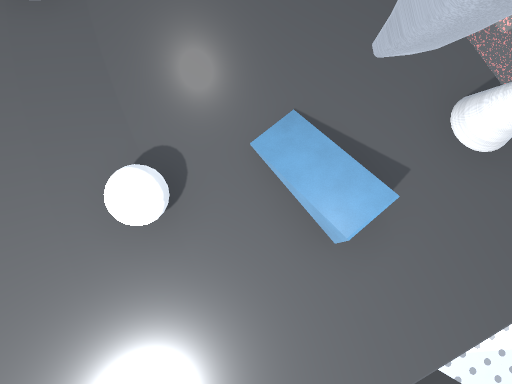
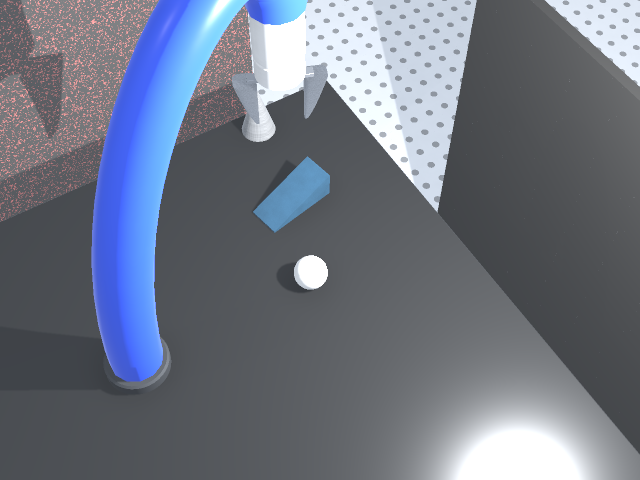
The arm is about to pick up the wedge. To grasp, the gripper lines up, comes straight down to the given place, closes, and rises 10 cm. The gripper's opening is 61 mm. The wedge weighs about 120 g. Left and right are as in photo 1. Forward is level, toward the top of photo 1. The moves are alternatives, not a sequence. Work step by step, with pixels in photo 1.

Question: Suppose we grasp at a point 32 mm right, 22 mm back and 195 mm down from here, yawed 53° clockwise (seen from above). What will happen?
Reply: Open fingertips: (305, 209) and (358, 159)
Their height above the table: 22 mm
Way in: clear.
The fingers overlap it by 10 mm from their tips.
Width at the pads: 51 mm
Once gripped, the pads press on it head-on.
Weight: about 120 g
Center of mass: (329, 185), 2 mm horizontally from the middle of where it's gripped
The pads can hold that.
Answer: It's held firmly, and lifts cleanly.

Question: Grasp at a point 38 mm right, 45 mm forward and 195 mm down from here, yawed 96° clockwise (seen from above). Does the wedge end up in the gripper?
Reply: Open fingertips: (299, 107) and (371, 107)
Their height above the table: 21 mm
Way in: clear.
Between the pads: nothing. They close 13 mm short of it.
Answer: No.

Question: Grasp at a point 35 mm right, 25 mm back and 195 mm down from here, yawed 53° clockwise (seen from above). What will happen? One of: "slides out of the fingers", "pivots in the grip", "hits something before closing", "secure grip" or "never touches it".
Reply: Open fingertips: (308, 213) and (361, 163)
Their height above the table: 21 mm
Way in: clear.
The fingers overlap it by 12 mm from their tips.
Width at the pads: 51 mm
Once gripped, the pads press on it head-on.
Weight: about 120 g
Center of mass: (329, 185), 5 mm horizontally from the middle of where it's gripped
The pads can hold that.
Answer: secure grip

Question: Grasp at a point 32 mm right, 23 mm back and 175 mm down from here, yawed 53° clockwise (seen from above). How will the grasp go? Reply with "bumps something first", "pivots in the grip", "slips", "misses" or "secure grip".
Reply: Open fingertips: (309, 207) and (366, 153)
Their height above the table: 42 mm
Way in: clear.
Between the pads: nothing. They close 9 mm short of it.
Answer: misses

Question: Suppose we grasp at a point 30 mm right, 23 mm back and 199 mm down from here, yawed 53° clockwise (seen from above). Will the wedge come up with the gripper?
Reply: Open fingertips: (302, 212) and (354, 162)
Their height above the table: 17 mm
Way in: clear.
The fingers overlap it by 15 mm from their tips.
Width at the pads: 51 mm
Once gripped, the pads press on it head-on.
Weight: about 120 g
Center of mass: (329, 185), 1 mm horizontally from the middle of where it's gripped
The pads can hold that.
Answer: Yes.
